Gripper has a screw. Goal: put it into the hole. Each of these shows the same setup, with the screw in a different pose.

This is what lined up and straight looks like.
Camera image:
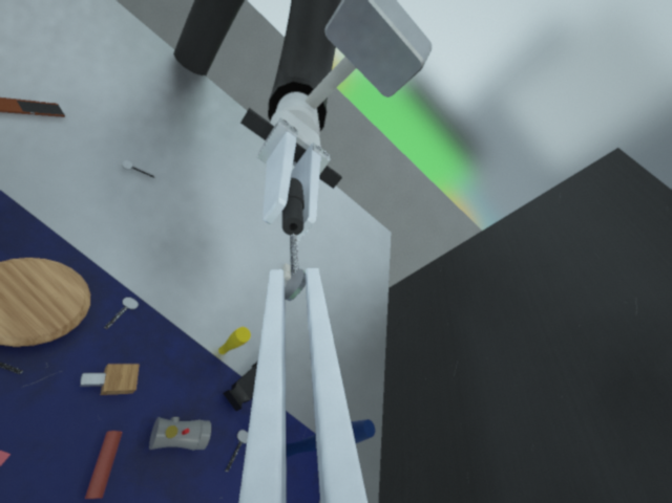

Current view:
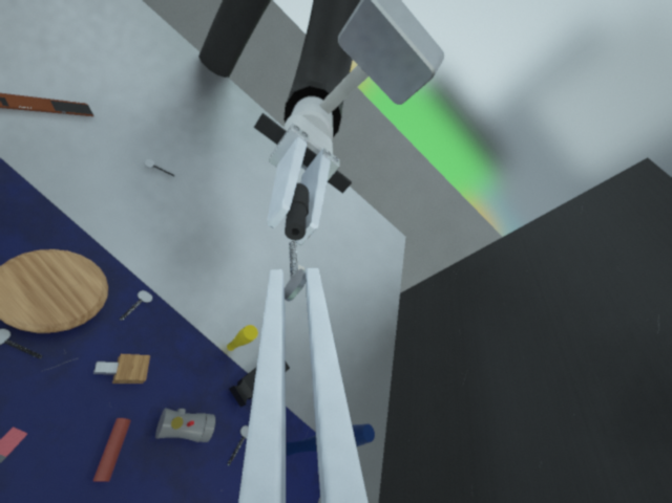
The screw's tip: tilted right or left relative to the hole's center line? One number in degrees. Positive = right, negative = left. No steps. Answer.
-4

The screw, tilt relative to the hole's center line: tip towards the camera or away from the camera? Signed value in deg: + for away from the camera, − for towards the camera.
7

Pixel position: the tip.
[292, 243]

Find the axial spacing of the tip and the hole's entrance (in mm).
12 mm

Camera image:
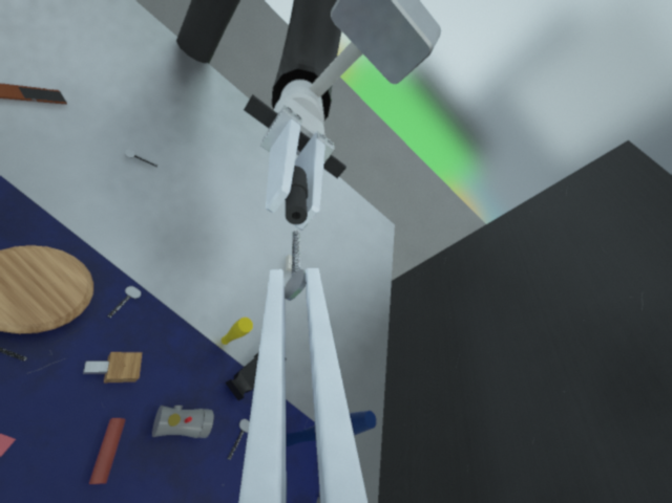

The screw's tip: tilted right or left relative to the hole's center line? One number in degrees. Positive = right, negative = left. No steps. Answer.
2

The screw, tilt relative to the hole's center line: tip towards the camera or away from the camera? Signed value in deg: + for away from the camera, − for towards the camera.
-3

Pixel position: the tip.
[296, 232]

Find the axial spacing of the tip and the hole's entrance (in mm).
11 mm
